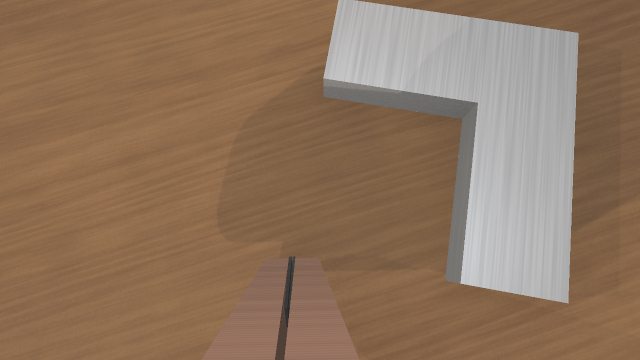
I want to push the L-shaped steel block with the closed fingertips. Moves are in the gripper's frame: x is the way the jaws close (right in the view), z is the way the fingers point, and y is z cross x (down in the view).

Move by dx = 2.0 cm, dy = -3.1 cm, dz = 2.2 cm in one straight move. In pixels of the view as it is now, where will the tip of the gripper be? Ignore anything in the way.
(354, 140)

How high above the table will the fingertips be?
1.4 cm

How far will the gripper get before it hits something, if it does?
All the way
